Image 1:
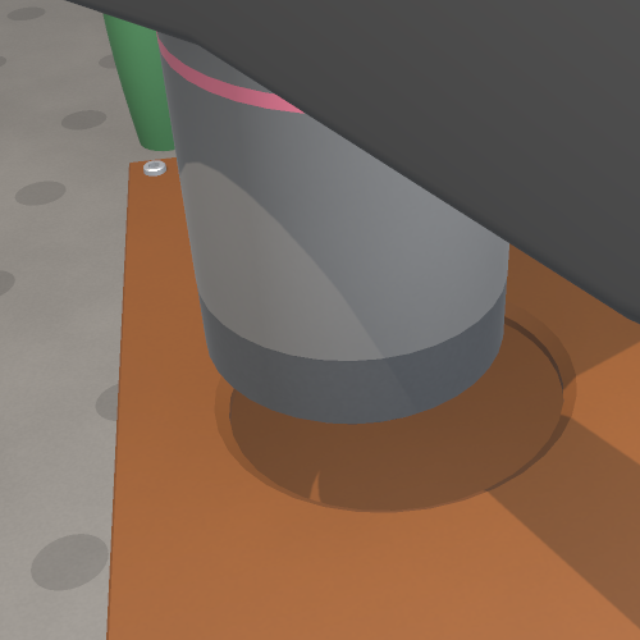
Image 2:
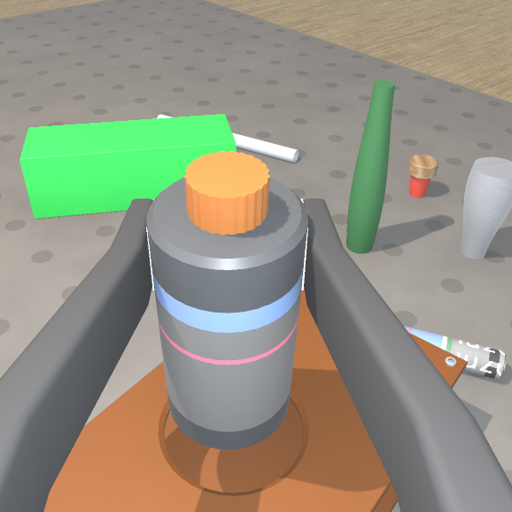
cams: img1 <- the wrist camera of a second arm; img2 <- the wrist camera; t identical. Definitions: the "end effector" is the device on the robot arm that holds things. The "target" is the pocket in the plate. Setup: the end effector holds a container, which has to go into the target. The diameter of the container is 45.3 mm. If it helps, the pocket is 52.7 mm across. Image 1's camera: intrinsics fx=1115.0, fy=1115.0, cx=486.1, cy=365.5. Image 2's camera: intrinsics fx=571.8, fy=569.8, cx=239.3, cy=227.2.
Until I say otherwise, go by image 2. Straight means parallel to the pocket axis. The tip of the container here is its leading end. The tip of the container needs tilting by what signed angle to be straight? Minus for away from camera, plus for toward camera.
+4°
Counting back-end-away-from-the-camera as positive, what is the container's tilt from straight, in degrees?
-4 degrees
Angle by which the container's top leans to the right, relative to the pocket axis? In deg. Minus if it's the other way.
0
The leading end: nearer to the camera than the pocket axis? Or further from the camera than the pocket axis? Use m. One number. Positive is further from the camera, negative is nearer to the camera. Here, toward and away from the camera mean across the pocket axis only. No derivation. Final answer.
0.006
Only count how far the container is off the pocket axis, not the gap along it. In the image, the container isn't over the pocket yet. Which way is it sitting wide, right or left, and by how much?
Left, 2 mm
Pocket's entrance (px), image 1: (396, 382)
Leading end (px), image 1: (357, 332)
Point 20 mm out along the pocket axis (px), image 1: (387, 277)
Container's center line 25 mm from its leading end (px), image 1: (350, 193)
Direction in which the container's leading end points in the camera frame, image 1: [-0.04, 0.76, 0.65]
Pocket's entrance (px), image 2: (233, 424)
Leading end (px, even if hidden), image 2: (229, 396)
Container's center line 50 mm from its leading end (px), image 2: (228, 305)
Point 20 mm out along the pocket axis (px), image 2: (233, 389)
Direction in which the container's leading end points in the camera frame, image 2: [-0.01, 0.78, 0.63]
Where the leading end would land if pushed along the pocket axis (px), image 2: (229, 410)
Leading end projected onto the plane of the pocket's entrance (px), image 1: (361, 374)
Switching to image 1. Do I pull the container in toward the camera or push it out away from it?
Pull it in toward the camera, 3 mm.
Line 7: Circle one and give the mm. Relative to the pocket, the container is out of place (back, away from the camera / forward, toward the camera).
Back, away from the camera, 3 mm
